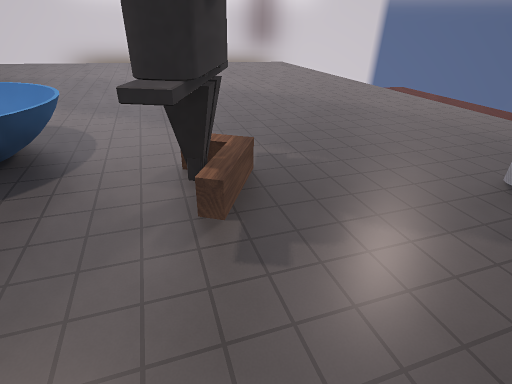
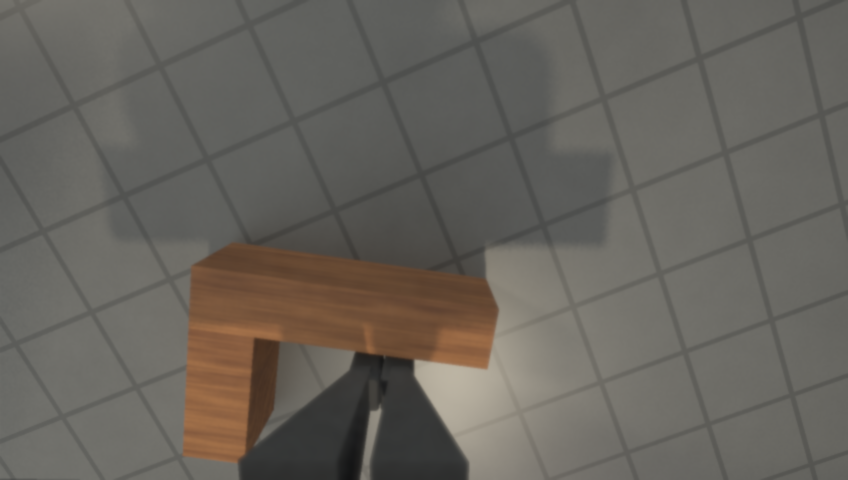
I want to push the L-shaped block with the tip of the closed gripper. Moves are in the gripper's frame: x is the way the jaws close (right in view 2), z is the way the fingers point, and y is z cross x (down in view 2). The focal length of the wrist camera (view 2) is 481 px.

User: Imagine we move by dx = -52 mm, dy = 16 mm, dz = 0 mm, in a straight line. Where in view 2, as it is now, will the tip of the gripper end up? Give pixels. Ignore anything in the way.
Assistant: [192, 416]

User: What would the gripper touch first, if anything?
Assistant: The L-shaped block
